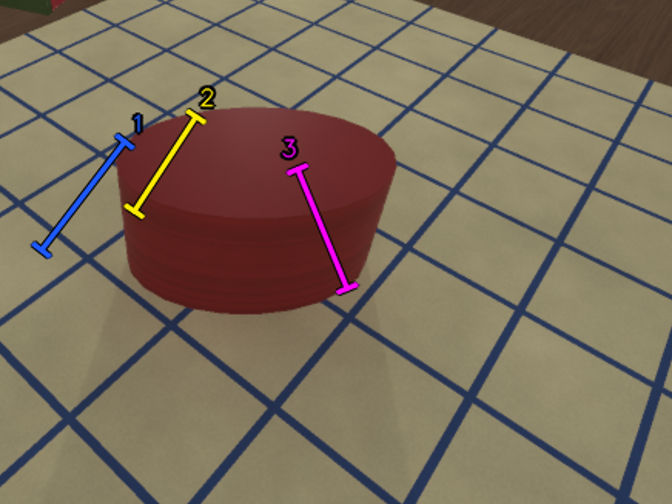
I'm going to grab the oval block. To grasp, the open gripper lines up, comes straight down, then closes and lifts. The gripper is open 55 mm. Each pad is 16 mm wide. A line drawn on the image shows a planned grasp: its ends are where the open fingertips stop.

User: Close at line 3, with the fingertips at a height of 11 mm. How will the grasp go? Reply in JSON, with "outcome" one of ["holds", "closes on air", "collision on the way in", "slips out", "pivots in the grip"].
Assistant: {"outcome": "holds"}
